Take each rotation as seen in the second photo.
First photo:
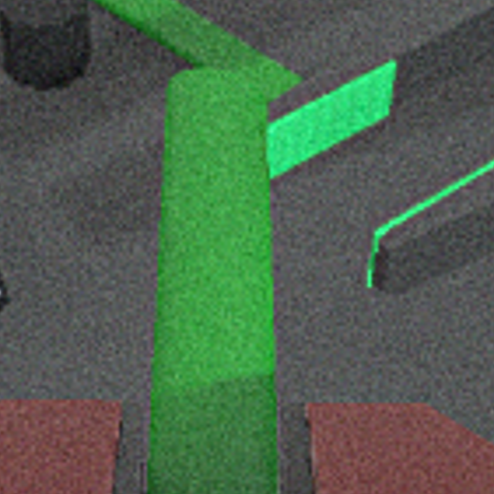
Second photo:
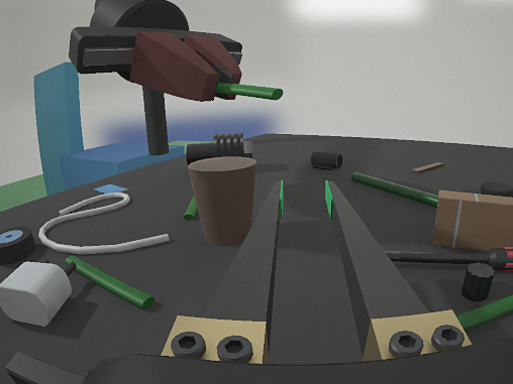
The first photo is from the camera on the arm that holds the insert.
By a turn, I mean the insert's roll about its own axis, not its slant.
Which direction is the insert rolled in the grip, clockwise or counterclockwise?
Counterclockwise
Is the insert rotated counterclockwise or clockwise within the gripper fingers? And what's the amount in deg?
Counterclockwise, 17°
